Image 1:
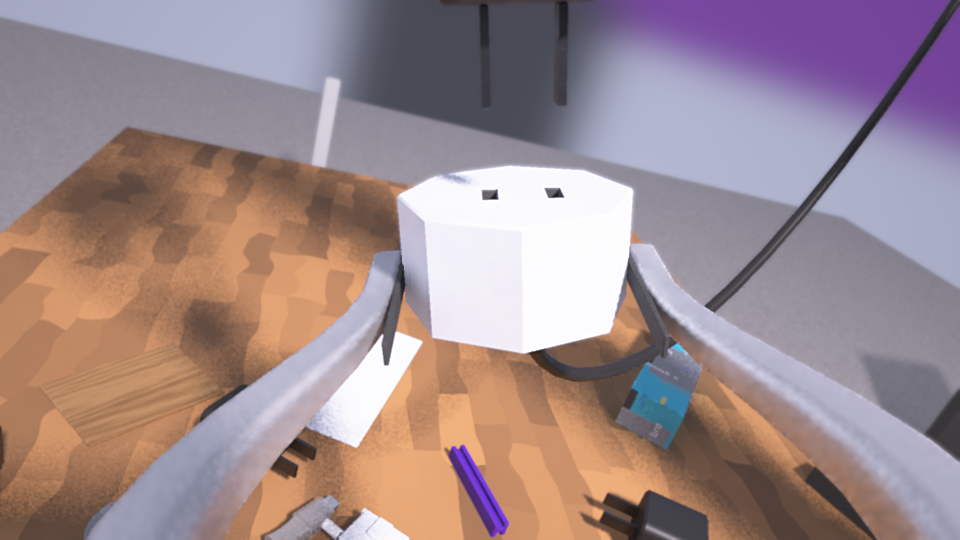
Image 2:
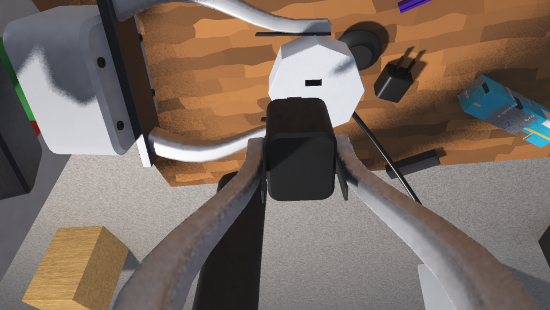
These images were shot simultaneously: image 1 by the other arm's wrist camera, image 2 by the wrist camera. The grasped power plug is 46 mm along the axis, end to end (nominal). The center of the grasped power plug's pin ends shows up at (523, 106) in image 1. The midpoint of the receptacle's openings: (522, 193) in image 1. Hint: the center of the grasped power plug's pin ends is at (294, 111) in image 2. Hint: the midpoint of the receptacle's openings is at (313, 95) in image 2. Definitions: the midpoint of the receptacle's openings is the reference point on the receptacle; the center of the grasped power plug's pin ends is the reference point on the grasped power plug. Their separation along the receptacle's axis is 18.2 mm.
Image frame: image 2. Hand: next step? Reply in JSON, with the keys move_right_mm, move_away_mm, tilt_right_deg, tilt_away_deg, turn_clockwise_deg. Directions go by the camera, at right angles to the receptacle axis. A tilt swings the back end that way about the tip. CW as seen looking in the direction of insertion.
{"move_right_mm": 9.9, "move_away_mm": 1.9, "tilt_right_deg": 0, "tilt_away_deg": 0, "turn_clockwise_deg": 0}
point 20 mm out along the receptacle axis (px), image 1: (521, 89)
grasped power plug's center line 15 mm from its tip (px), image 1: (522, 12)
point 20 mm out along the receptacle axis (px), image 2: (317, 113)
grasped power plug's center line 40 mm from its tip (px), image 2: (300, 160)
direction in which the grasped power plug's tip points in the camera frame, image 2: [-0.01, -0.53, 0.85]
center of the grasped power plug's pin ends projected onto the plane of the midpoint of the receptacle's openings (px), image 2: (292, 95)
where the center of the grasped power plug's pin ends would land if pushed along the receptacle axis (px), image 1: (523, 208)
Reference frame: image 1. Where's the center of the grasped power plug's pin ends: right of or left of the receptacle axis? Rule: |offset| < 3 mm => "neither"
neither
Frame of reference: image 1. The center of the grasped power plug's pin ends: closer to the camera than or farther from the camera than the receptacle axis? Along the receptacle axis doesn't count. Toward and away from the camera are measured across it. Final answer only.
closer
